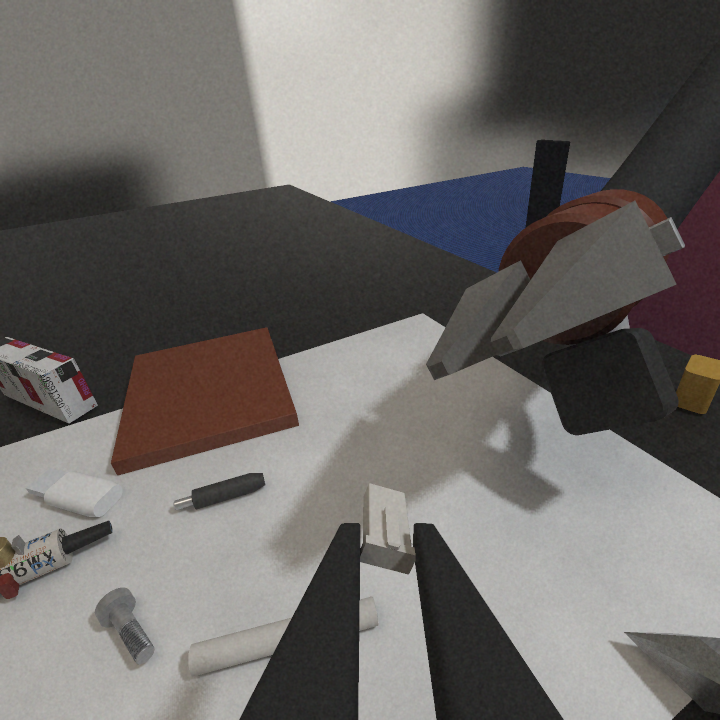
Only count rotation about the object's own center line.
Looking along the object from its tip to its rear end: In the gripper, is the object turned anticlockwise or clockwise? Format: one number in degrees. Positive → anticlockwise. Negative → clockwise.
18
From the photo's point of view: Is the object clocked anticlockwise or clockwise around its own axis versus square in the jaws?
Clockwise
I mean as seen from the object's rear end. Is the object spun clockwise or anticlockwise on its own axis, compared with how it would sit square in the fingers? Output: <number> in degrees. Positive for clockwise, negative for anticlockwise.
18
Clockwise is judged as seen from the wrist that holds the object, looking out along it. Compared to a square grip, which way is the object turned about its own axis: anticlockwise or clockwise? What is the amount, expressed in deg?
Clockwise, 18 deg
